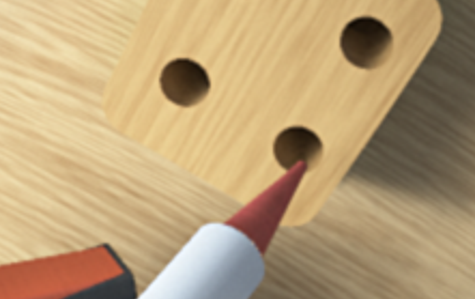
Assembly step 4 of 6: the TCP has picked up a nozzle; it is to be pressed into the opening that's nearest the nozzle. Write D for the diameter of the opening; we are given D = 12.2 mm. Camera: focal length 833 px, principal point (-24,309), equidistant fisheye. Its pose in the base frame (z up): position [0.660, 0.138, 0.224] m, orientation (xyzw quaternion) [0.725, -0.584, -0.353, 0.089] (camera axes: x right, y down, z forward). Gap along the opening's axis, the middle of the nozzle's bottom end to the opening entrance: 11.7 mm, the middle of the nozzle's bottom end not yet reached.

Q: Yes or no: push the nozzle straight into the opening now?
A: No. Swing the nozzle's back end 19 degrees to the right and 18 degrees nearer to the camera, pivoting on its tip. Shift the nozzle 1.8 mm to the left and 1.6 mm further from the camera. Then slide it straight in.
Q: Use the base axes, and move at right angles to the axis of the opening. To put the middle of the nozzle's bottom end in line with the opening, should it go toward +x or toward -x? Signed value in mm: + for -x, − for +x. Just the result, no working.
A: 1.8
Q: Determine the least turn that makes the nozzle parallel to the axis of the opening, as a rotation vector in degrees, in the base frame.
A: [18, 19, 0]
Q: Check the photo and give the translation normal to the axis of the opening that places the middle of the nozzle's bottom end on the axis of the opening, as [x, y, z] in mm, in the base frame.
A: [-1.8, 1.6, 0.0]
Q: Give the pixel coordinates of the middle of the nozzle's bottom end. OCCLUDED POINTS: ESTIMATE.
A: (303,165)
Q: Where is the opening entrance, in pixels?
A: (298,150)
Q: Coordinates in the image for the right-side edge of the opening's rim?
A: (323,155)
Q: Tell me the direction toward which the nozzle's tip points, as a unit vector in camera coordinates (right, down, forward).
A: [0.66, -0.65, 0.38]
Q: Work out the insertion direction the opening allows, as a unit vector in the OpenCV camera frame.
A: [0.41, -0.54, 0.73]
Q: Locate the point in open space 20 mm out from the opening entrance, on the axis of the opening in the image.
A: (290,186)
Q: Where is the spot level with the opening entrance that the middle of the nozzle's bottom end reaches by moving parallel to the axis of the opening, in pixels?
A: (306,145)
